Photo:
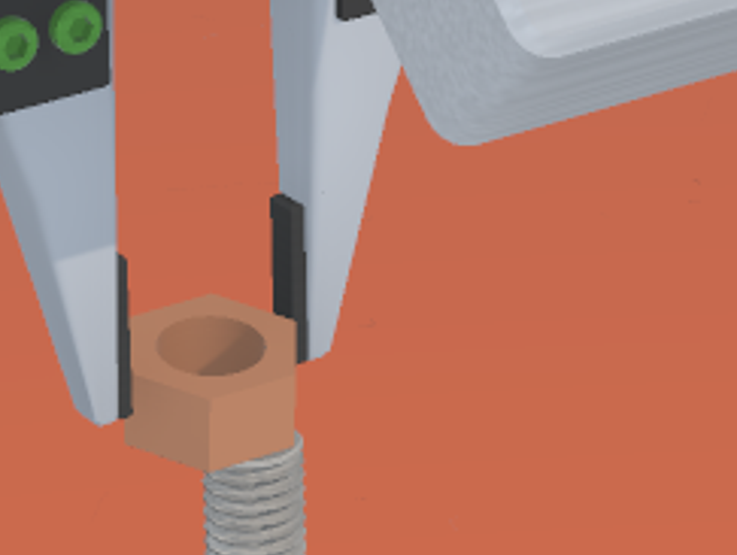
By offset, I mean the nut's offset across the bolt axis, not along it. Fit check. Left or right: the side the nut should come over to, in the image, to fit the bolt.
Right

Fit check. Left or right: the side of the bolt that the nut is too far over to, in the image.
Left

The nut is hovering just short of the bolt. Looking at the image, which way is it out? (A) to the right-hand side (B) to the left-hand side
B

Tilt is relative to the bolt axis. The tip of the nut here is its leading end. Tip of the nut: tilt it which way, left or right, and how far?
2° to the right

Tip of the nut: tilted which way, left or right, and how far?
2° to the left

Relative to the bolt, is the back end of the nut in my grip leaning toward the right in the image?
Yes

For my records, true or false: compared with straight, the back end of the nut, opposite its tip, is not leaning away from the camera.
True
